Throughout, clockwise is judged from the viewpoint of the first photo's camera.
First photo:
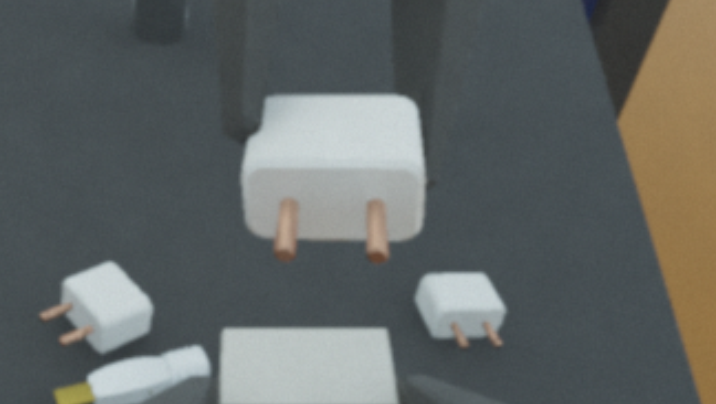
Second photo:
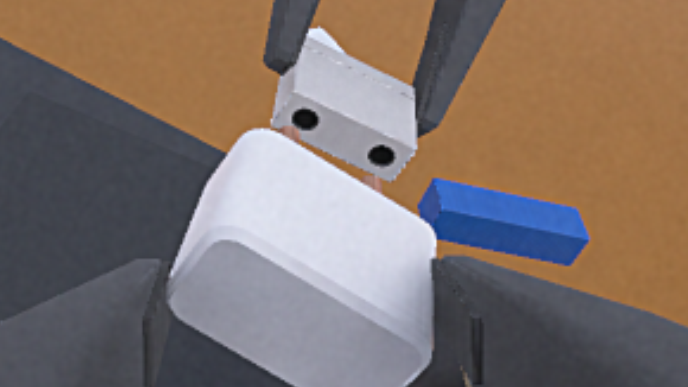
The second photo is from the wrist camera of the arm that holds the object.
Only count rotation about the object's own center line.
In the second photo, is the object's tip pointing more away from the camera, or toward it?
Away
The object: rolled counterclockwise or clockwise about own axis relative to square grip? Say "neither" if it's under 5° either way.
Counterclockwise
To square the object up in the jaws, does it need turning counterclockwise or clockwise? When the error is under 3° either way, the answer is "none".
Clockwise
